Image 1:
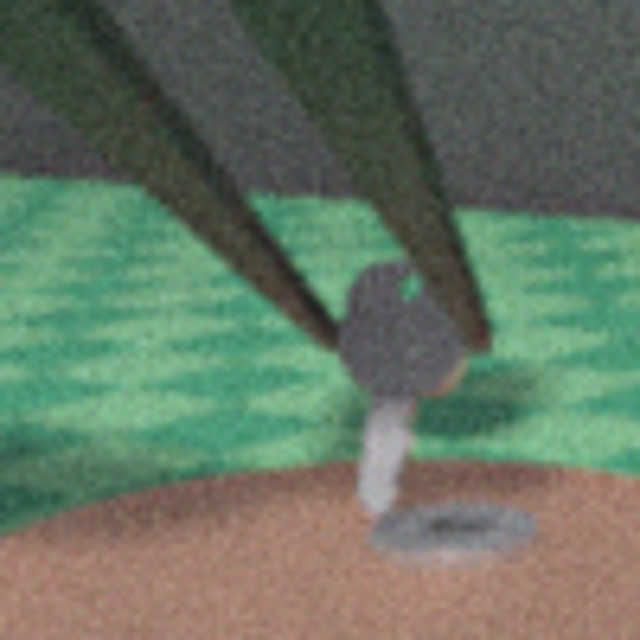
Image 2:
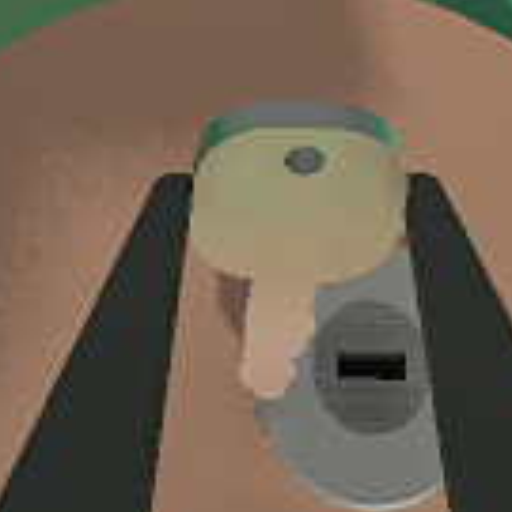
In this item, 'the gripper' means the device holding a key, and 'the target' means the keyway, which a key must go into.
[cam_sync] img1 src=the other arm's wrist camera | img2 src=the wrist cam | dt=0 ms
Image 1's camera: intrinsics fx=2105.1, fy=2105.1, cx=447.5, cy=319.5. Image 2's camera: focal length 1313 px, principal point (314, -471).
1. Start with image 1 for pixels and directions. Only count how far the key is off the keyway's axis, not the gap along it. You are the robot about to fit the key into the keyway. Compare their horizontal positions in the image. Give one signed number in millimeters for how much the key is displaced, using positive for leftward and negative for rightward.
+12 mm
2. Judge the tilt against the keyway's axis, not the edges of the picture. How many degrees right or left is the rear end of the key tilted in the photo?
11° right.
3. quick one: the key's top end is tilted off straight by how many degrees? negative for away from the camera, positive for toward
-18°
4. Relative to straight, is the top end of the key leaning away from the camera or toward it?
It leans 18 degrees away from the camera.
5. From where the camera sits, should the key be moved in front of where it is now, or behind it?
in front
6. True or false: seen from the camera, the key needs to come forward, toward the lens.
True
